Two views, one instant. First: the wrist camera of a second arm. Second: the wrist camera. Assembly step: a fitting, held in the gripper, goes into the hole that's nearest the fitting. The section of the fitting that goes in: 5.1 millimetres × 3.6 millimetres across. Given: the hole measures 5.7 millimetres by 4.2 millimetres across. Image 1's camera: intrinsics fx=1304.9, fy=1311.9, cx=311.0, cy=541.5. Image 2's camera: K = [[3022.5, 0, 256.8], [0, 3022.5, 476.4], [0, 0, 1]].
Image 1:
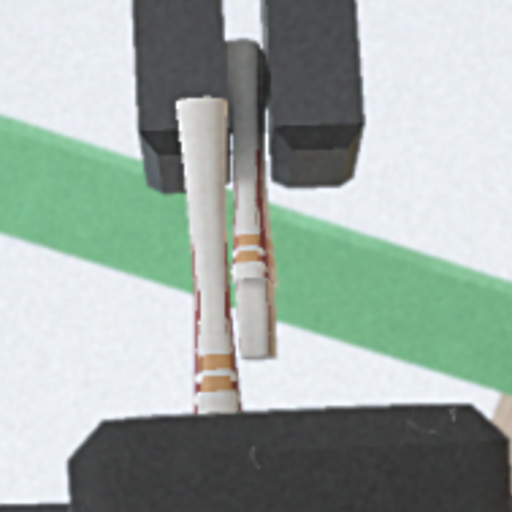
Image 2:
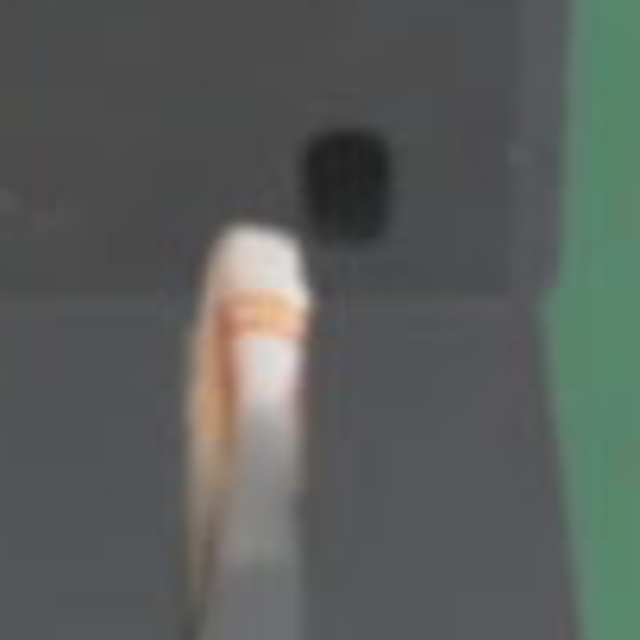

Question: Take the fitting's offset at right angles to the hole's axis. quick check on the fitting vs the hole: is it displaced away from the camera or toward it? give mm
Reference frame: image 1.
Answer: away from the camera, 2.5 mm
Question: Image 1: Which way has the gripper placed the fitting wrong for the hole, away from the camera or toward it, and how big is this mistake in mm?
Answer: Away from the camera, 2.5 mm.
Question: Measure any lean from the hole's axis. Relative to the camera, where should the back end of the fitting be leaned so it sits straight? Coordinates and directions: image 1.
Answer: Toward the camera
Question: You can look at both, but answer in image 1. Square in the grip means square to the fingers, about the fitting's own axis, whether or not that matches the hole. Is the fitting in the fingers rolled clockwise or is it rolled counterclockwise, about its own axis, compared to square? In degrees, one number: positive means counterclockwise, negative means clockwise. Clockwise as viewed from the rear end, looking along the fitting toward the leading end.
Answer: -12
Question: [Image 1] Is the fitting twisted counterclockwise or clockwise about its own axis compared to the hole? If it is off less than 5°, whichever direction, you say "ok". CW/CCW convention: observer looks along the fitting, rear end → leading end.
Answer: Clockwise
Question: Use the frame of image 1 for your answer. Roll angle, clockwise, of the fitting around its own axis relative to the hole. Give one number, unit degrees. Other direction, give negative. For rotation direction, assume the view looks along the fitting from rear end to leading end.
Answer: 12
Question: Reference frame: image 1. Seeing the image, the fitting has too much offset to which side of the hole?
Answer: The right
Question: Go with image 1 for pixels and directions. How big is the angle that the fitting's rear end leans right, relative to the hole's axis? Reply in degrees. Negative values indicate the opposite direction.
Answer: 0
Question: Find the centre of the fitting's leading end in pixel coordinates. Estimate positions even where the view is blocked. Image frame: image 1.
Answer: (258, 358)
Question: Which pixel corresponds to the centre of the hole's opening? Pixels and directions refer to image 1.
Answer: (219, 411)
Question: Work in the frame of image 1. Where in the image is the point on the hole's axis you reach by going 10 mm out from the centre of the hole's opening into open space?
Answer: (213, 311)
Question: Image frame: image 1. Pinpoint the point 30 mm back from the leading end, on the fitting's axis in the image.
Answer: (245, 61)
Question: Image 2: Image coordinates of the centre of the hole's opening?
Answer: (346, 188)
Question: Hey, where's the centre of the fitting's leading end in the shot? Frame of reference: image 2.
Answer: (249, 282)
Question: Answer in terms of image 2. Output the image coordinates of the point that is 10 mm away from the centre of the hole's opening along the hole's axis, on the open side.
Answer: (353, 272)
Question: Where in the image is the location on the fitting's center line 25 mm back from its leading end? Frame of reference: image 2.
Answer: (247, 574)
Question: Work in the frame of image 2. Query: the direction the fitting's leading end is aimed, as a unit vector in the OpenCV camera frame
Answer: [0.00, -0.49, 0.87]
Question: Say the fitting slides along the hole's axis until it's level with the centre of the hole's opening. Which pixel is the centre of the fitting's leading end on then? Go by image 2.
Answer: (249, 238)
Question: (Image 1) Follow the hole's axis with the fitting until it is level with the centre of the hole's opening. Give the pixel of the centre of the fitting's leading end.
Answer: (261, 409)
